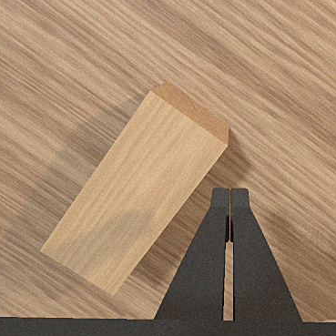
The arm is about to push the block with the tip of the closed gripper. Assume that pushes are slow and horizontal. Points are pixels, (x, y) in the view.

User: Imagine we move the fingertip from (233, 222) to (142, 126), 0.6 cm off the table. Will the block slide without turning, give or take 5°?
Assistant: No.
